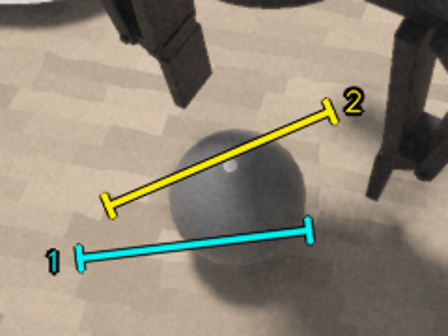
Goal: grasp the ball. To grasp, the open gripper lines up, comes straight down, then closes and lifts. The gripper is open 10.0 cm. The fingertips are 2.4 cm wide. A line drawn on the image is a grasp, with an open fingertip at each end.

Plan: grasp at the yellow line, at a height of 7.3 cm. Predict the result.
The fingers miss it, and close on air.
